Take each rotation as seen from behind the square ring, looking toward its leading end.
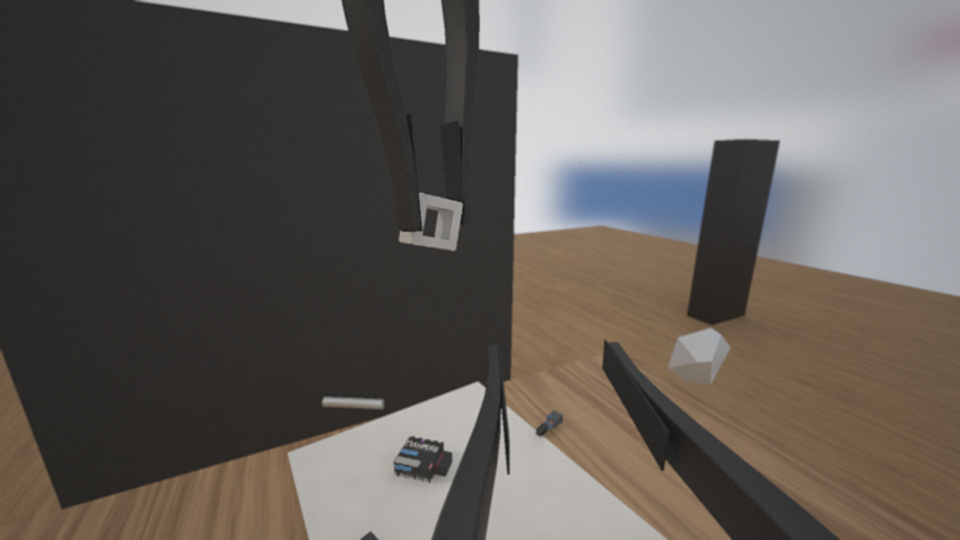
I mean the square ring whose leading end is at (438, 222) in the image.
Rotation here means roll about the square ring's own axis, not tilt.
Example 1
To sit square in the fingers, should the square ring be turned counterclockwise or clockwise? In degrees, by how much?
Clockwise, 15 degrees
